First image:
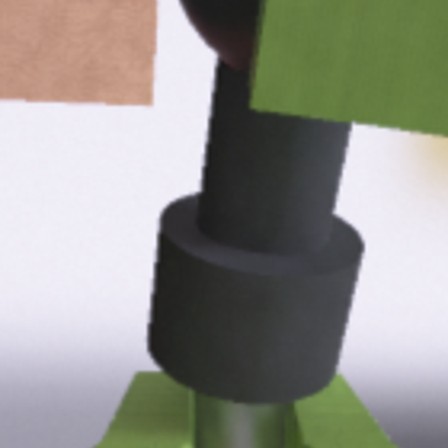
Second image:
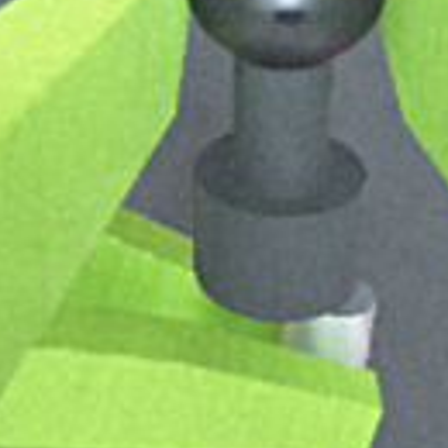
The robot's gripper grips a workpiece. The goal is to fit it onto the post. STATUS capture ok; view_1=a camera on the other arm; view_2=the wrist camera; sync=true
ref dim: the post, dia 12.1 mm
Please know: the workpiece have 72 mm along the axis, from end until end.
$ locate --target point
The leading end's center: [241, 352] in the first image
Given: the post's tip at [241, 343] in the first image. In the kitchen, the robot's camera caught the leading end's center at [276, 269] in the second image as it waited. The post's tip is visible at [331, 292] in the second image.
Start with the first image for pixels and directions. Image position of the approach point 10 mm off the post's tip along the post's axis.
[243, 268]

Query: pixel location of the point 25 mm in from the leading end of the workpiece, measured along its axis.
[275, 149]

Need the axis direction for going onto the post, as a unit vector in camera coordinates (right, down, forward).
[0.00, 0.89, 0.45]

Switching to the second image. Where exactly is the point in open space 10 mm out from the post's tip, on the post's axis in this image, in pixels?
[341, 225]

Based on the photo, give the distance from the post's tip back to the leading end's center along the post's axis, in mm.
2 mm

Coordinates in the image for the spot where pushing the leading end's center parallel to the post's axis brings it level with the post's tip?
[274, 284]

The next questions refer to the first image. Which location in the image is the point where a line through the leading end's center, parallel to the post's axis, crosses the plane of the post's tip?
[241, 370]

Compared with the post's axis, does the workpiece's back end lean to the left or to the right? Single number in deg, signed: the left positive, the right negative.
-7

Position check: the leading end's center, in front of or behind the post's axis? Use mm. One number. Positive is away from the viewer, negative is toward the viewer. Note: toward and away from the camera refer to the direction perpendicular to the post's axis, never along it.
-8

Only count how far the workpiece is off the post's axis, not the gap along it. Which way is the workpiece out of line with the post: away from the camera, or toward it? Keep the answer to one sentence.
It is out of line toward the camera.

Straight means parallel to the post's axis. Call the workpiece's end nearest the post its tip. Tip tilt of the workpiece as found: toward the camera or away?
As found, the tip is tilted 6° away from the camera.

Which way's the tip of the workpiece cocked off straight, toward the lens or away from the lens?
Away

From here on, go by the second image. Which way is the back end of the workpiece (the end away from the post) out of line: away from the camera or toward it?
Toward it

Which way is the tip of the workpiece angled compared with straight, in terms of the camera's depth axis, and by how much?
Away from the camera, 7°

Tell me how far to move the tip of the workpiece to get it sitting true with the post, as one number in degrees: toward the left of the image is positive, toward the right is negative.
5°
